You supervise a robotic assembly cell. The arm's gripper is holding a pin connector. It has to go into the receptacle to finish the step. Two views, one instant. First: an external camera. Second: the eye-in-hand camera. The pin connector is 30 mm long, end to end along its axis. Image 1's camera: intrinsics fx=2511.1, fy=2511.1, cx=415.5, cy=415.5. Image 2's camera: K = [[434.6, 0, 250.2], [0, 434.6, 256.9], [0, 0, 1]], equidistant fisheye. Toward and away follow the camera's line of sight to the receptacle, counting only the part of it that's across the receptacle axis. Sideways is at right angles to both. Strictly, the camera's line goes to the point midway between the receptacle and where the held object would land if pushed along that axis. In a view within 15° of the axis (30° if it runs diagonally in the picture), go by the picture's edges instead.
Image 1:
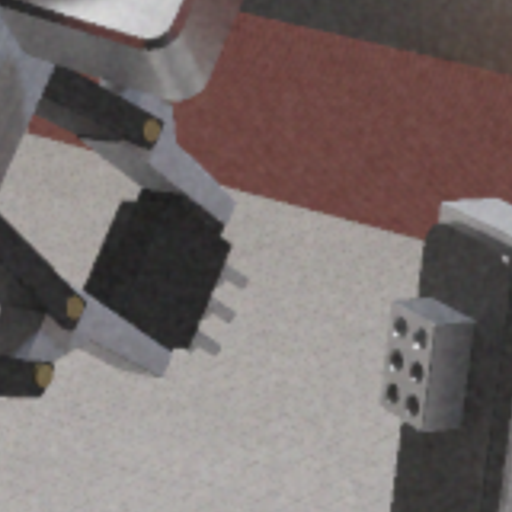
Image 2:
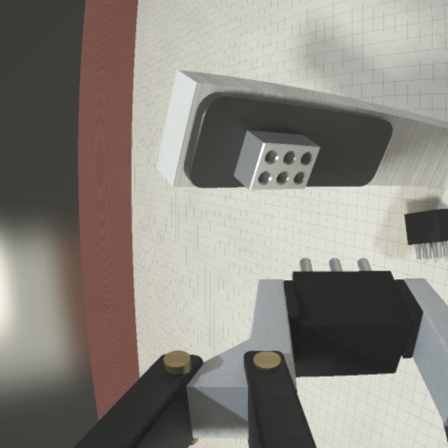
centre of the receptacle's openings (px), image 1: (406, 366)
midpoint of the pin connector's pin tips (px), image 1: (217, 315)
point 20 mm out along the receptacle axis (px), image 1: (332, 374)
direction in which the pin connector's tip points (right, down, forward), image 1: [0.62, 0.41, 0.67]
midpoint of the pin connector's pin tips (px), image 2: (332, 274)
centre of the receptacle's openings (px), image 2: (286, 168)
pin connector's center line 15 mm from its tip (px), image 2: (341, 309)
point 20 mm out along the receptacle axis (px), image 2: (321, 196)
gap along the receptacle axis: 45.4 mm
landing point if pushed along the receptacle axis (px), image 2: (248, 192)
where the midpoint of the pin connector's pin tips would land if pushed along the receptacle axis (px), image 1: (388, 298)

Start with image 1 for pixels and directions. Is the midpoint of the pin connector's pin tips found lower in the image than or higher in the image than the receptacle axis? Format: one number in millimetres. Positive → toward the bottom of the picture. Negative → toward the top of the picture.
-15.7

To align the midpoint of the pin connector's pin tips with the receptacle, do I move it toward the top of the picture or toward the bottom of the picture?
down

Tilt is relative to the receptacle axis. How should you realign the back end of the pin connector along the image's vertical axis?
Tilt it down

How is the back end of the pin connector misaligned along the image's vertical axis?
Tilted up

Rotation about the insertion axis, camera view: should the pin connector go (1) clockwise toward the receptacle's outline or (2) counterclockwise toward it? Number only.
1

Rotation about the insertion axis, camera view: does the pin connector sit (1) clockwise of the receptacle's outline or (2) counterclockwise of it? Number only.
2

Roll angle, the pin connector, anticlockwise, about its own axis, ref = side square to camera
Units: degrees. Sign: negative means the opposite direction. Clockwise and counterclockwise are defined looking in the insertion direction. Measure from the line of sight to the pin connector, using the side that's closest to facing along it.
+17

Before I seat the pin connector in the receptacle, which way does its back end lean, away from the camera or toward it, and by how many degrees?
Toward the camera, by 13 degrees.

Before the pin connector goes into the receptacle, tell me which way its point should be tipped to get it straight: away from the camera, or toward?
Toward

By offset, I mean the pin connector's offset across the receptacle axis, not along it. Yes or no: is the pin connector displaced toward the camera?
No
